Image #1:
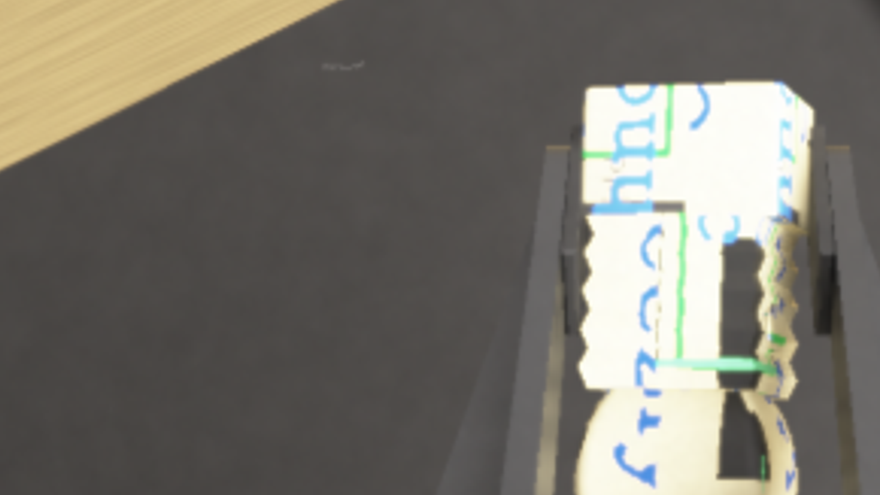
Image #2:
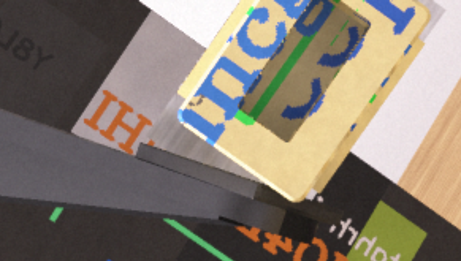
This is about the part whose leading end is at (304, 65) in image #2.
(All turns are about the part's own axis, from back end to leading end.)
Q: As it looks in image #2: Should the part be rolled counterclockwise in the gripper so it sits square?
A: yes

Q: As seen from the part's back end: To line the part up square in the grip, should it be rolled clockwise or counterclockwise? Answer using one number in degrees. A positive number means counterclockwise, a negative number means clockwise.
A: -17

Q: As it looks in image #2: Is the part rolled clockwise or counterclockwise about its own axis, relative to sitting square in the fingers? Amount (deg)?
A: clockwise, 17 degrees

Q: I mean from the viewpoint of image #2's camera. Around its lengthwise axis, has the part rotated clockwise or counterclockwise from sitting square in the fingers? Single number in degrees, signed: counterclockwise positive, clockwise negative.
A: -17
